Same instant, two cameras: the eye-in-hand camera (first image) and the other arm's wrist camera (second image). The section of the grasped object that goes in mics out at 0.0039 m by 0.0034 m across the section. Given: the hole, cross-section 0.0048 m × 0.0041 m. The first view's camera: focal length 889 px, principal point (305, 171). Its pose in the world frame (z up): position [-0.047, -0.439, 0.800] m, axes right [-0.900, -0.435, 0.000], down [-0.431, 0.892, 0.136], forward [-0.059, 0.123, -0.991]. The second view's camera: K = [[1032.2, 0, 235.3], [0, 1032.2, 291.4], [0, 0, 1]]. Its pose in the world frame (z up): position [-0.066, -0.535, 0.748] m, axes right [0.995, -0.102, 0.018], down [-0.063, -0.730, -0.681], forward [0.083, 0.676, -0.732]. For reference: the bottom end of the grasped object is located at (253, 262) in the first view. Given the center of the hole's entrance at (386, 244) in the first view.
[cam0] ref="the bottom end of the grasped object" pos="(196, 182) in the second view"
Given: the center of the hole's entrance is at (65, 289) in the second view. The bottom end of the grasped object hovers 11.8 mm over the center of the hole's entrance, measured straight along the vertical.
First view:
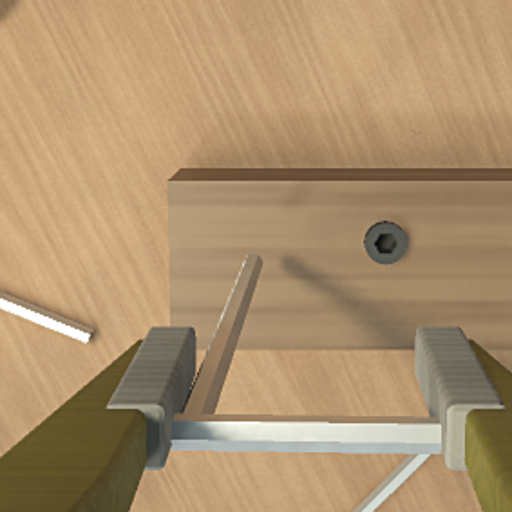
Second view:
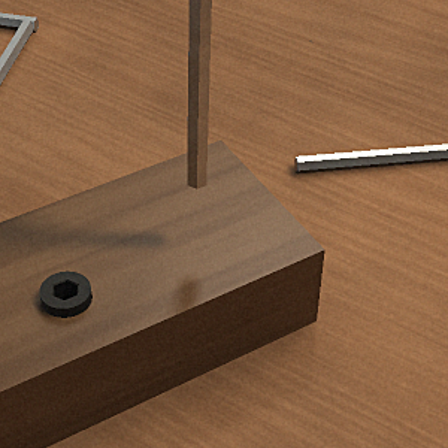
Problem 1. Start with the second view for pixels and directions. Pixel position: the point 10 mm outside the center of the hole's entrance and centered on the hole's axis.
(59, 248)

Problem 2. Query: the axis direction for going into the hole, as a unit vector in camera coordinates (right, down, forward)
[-0.02, 0.68, 0.73]

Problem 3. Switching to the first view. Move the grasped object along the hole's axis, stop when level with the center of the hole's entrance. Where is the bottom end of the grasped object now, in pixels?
(257, 248)

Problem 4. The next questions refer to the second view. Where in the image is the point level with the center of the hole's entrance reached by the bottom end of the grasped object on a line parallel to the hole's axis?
(197, 230)

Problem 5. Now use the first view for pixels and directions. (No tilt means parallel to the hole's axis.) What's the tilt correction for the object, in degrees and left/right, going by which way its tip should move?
2° left

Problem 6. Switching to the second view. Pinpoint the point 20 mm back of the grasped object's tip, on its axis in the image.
(198, 88)

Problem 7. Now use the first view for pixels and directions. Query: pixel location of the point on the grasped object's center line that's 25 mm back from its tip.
(240, 297)

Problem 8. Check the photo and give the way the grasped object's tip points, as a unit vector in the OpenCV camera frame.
[0.03, -0.14, 0.99]

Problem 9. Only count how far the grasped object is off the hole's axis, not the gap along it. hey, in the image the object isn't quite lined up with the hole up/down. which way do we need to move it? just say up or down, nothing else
up

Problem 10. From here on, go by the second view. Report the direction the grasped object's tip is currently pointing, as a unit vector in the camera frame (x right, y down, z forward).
[-0.04, 0.69, 0.72]

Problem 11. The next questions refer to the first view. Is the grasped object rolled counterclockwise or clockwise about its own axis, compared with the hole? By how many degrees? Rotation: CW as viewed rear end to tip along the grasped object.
0°

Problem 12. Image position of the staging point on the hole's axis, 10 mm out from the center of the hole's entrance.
(390, 254)

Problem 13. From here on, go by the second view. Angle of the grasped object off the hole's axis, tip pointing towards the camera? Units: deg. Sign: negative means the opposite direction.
1
